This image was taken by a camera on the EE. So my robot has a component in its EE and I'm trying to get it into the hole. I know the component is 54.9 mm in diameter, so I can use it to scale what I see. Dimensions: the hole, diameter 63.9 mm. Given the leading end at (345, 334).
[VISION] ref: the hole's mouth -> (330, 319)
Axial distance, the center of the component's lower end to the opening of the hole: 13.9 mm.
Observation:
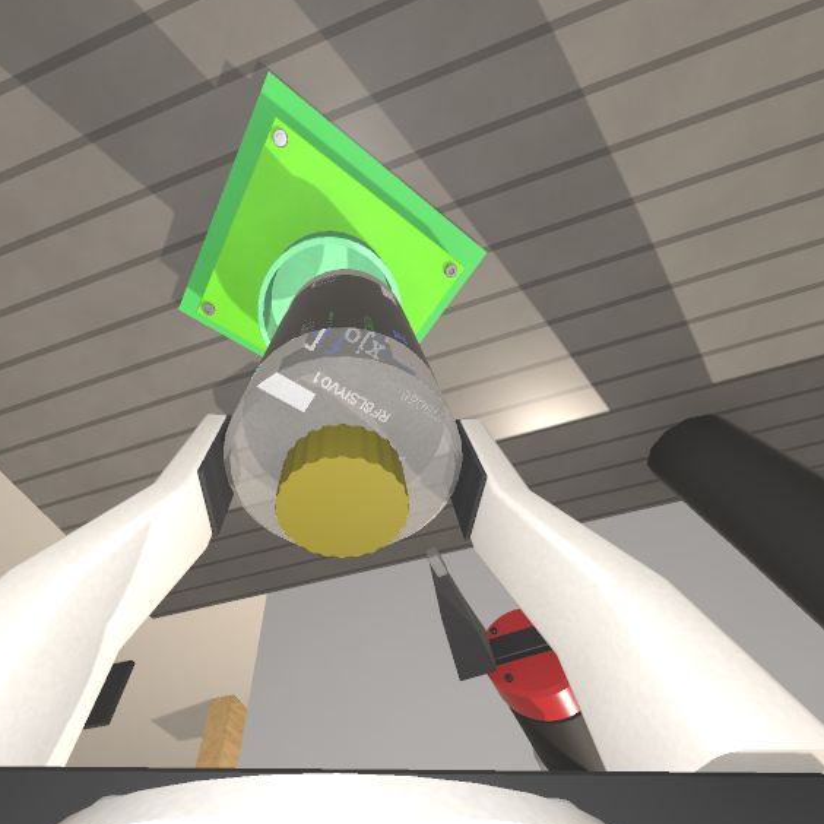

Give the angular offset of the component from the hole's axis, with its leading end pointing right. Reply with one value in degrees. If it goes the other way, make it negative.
2

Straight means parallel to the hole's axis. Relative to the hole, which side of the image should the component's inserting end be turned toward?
Left

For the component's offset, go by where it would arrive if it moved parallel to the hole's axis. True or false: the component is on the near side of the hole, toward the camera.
False
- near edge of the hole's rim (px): (328, 244)
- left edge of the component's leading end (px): (289, 334)
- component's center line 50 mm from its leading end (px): (344, 377)
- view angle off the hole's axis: 15°
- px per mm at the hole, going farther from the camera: 2.1
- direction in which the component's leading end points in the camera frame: [0.00, -0.57, 0.82]
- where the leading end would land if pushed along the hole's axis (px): (344, 325)
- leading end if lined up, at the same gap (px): (329, 327)
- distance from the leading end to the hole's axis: 7.6 mm
